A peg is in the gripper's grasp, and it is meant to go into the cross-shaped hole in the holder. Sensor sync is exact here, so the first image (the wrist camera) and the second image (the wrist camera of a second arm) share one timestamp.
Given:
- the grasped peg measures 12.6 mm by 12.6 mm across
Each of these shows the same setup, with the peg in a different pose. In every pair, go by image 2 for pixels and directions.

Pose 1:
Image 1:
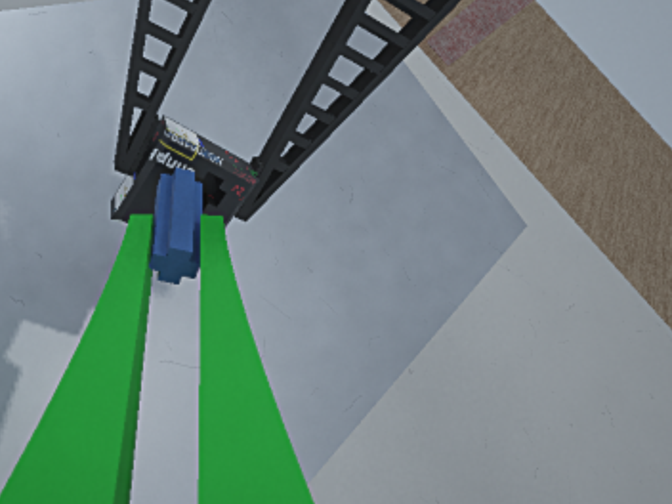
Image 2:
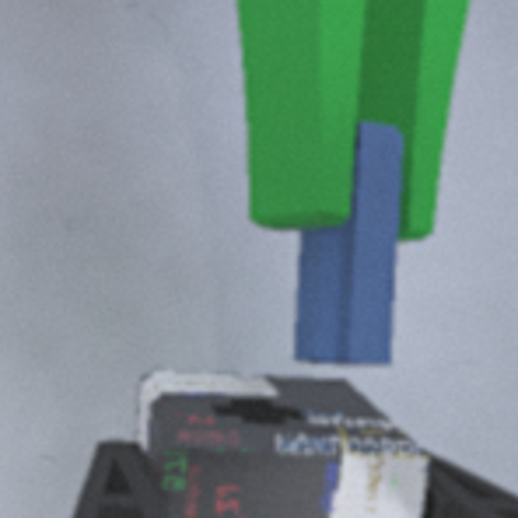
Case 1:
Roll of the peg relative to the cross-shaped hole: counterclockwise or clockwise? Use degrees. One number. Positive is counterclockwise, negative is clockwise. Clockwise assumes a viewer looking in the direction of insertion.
16
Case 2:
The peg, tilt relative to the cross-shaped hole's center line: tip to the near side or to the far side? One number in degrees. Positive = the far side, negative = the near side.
-15
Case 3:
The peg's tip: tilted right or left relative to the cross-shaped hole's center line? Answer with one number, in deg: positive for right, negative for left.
3
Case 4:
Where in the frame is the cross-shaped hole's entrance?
(257,411)
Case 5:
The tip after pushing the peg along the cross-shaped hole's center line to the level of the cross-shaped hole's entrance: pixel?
(335,416)
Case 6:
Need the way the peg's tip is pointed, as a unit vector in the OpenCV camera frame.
[-0.06, 1.00, -0.04]
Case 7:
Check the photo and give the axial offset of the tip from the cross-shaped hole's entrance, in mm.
8

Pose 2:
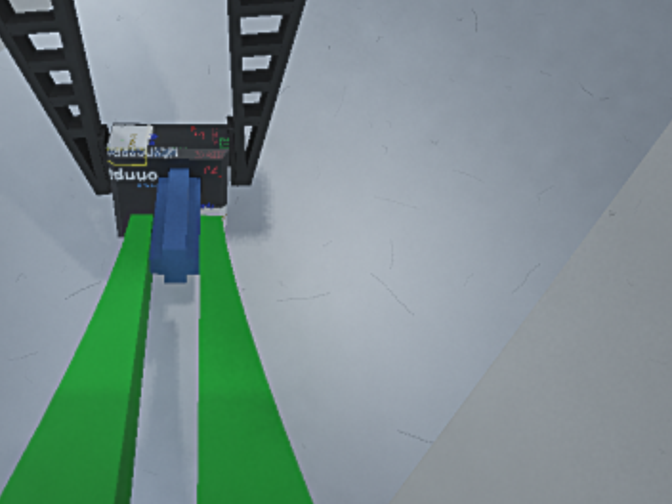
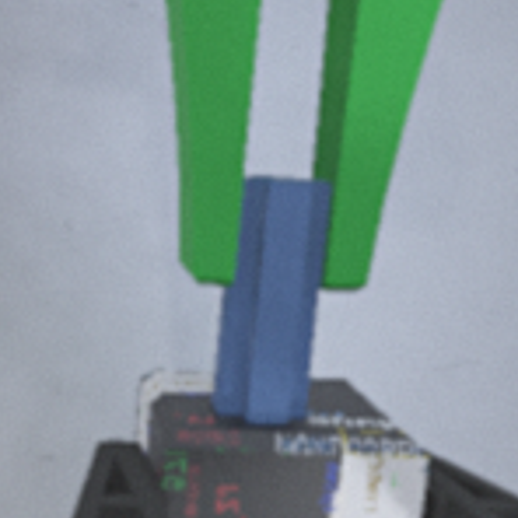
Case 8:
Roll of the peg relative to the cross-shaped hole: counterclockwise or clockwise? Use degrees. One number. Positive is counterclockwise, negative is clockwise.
0
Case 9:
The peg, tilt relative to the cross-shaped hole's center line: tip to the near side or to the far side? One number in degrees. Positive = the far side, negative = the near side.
0
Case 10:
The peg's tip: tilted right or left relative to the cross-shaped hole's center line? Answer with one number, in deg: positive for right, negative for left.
0
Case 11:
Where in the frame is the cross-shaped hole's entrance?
(257,411)
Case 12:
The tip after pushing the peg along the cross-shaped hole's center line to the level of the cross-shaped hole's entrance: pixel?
(257,411)
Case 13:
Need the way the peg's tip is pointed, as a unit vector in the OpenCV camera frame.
[-0.05, 0.97, 0.22]
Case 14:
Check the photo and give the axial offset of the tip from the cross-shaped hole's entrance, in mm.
0

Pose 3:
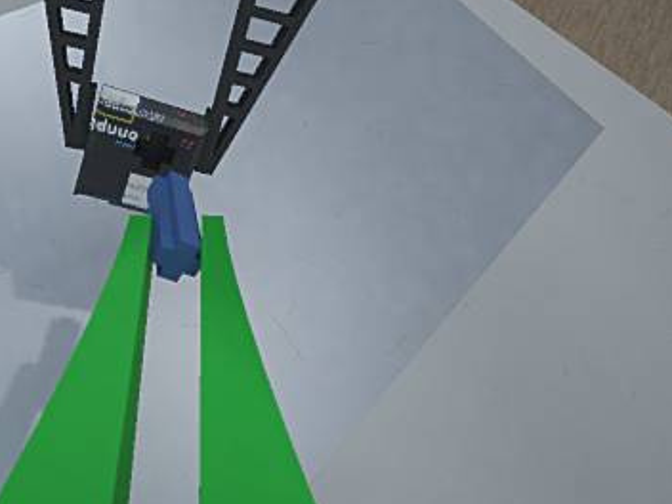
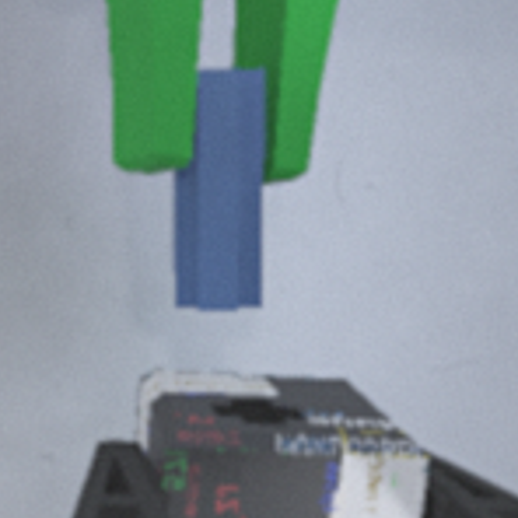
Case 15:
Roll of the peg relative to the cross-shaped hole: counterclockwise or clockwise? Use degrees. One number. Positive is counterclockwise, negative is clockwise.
-10
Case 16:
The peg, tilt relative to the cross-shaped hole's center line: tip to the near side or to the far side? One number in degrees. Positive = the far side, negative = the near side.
-4
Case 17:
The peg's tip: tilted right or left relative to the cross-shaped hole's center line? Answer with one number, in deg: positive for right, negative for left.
5
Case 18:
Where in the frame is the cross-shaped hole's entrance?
(257,411)
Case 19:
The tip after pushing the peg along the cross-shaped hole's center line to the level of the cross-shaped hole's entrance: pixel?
(209,400)
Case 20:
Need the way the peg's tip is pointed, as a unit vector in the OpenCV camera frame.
[0.02, 0.99, 0.15]
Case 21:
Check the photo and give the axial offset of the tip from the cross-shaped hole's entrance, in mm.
14

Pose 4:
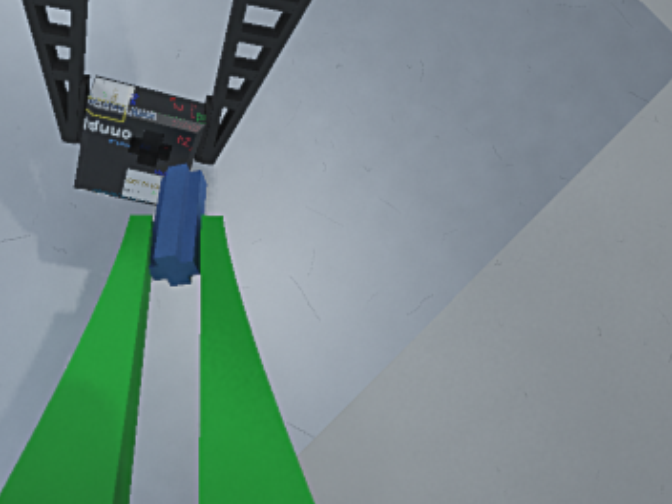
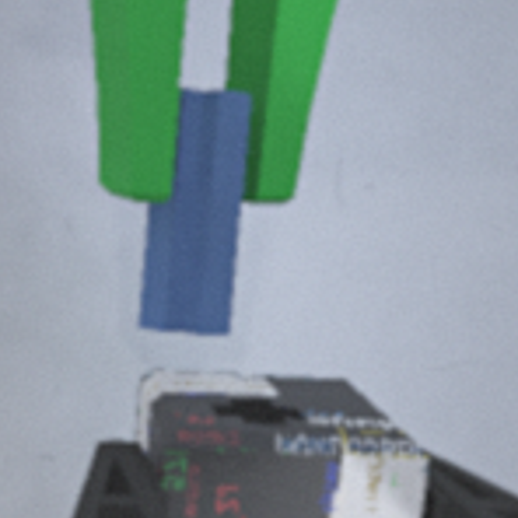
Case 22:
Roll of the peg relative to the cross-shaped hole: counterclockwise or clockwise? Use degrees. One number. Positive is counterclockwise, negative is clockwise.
33
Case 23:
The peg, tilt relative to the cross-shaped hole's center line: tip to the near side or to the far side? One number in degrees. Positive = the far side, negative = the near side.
-7
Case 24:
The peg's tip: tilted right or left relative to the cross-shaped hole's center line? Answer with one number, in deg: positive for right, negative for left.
0
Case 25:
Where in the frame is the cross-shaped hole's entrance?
(257,411)
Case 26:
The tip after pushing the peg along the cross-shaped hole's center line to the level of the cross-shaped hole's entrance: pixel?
(178,406)
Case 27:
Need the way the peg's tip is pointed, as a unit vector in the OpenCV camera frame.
[-0.07, 0.99, 0.10]
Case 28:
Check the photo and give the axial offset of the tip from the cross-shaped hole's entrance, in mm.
11

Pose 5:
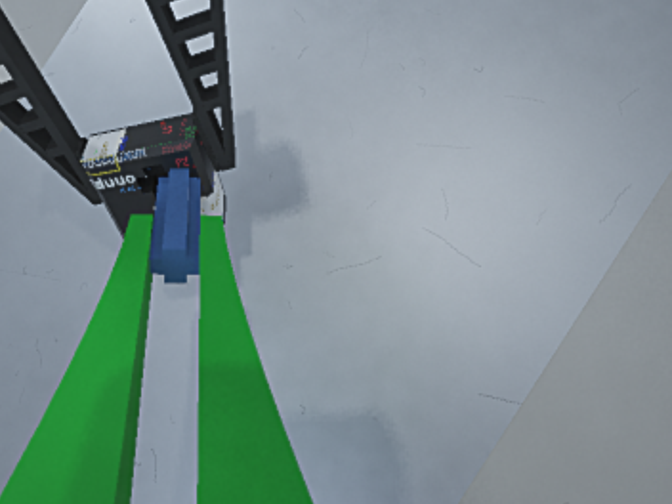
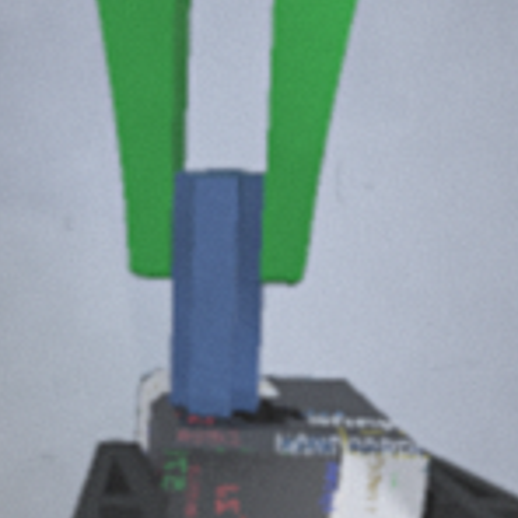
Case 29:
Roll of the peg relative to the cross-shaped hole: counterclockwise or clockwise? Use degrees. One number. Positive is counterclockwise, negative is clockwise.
-16
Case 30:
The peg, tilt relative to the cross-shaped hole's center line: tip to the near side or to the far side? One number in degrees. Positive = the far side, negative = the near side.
3
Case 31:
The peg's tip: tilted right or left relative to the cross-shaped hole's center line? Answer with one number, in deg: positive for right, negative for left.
3
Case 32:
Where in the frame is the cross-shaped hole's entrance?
(257,411)
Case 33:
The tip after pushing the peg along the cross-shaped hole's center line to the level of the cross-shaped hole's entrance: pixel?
(213,405)
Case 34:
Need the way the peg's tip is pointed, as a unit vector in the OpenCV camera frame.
[0.01, 0.97, 0.26]
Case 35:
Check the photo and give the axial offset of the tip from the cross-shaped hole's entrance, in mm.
1
